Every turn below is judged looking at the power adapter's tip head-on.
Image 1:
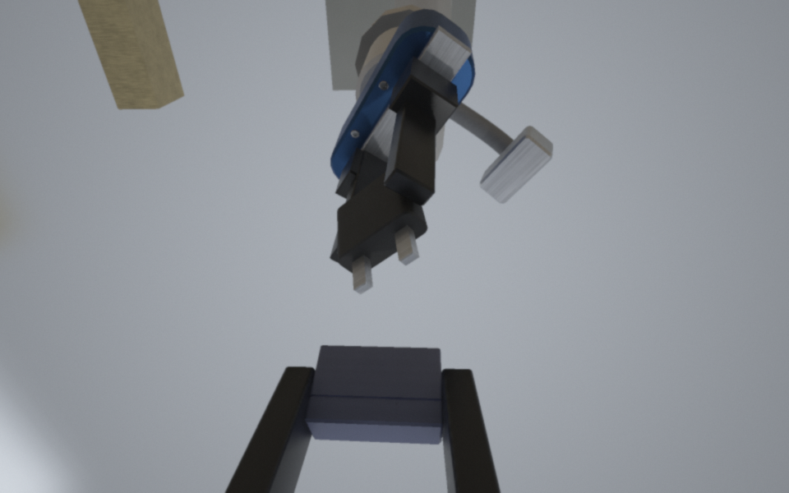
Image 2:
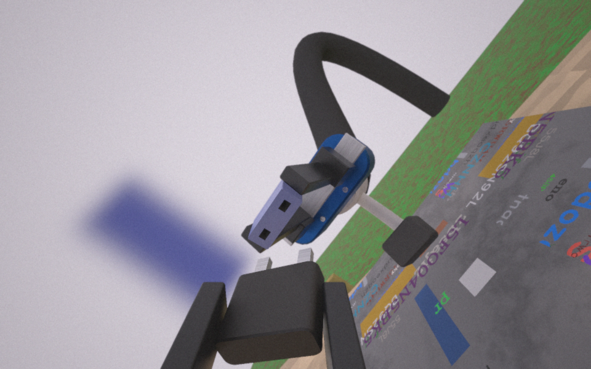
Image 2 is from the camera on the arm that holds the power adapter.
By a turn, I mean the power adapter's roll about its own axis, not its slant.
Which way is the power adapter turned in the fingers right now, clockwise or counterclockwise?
Clockwise
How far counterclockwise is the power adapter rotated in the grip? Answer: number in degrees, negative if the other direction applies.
-20
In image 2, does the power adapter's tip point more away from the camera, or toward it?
Away
